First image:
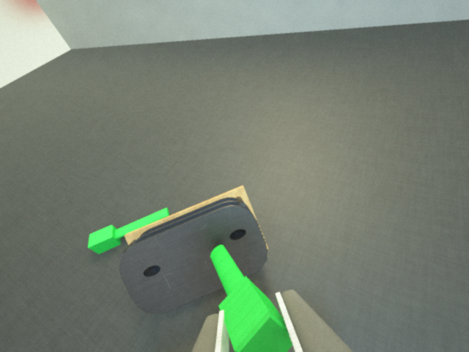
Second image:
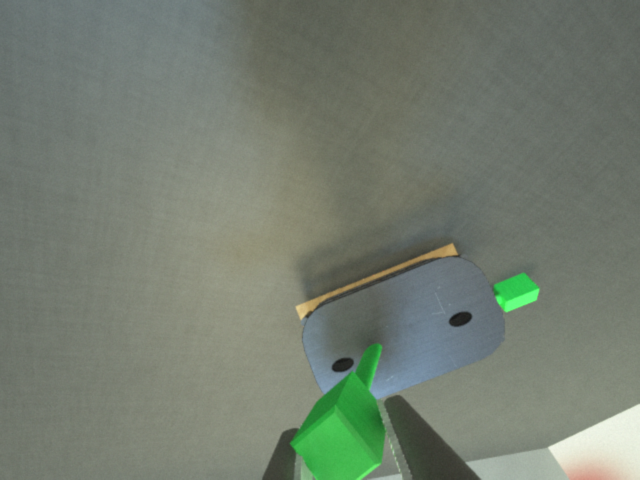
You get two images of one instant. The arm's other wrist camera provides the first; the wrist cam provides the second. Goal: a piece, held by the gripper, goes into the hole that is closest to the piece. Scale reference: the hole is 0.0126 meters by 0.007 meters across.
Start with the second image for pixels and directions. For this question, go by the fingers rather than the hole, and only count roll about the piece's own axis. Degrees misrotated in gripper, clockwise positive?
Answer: -24.6°

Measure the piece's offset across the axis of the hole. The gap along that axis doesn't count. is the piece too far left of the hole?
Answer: no

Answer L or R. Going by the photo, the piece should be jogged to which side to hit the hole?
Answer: L

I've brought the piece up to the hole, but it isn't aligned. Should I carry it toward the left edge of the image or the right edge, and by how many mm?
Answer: The left edge, 15.9 mm

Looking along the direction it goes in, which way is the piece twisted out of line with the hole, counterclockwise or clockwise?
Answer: It's twisted 20.5° counterclockwise out of line.

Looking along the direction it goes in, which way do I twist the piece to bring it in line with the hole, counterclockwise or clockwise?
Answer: Twist it 20.5° clockwise.

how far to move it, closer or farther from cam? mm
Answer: farther, 7.3 mm

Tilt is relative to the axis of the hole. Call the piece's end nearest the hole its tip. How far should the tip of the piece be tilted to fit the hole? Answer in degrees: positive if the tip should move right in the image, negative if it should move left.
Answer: -11.2°
